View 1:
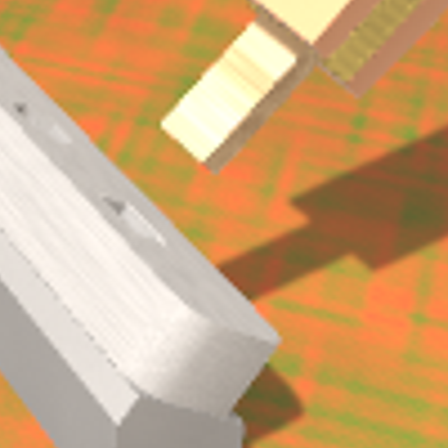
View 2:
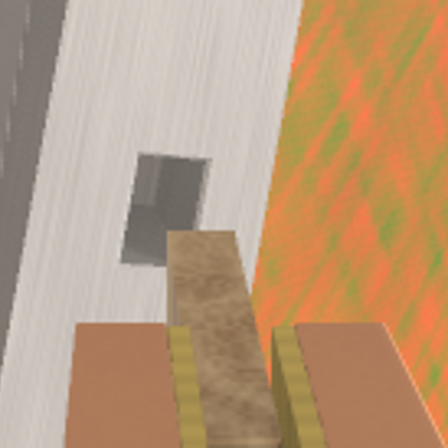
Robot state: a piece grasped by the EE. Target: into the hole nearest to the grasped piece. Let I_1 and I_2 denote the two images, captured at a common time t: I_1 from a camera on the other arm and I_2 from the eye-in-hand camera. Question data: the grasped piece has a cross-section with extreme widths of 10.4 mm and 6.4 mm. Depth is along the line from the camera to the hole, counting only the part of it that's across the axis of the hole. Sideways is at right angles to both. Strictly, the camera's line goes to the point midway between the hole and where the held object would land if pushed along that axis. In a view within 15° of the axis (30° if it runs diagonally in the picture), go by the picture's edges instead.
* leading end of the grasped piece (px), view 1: (187, 150)
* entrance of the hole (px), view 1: (132, 217)
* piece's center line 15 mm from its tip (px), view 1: (250, 81)
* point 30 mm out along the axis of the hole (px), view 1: (237, 69)
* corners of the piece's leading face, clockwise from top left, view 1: (159, 124), (174, 137), (216, 176), (201, 163)
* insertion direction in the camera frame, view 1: [-0.54, 0.82, 0.18]
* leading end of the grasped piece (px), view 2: (200, 283)
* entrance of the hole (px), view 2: (163, 213)
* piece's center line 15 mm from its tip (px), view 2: (217, 378)
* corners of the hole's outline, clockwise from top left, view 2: (139, 156), (207, 162), (187, 270), (120, 265)
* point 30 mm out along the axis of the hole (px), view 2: (257, 394)
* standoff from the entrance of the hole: 14.5 mm
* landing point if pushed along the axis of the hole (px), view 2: (160, 205)
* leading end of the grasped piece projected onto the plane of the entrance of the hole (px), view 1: (137, 221)
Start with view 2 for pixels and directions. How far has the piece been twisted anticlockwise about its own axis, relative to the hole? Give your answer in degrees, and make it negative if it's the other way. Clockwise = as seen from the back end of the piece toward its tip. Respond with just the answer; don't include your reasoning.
10
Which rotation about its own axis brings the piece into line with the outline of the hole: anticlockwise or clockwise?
clockwise
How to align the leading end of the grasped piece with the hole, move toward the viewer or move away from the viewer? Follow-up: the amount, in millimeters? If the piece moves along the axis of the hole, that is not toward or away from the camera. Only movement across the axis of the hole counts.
1.0 mm away
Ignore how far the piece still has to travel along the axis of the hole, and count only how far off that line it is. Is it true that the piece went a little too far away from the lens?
No
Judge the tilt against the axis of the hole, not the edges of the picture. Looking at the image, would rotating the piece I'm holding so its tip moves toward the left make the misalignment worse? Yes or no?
No
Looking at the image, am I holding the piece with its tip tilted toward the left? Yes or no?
No
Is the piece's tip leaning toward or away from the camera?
It's leaning away from the camera.
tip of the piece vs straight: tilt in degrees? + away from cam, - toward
+7°
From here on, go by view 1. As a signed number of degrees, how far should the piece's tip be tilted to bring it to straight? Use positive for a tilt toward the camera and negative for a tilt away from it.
-9°
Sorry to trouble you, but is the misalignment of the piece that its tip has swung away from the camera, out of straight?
No
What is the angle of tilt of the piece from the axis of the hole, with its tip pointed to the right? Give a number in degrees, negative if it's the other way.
-7
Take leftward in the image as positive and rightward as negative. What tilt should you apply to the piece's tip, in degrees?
-7°
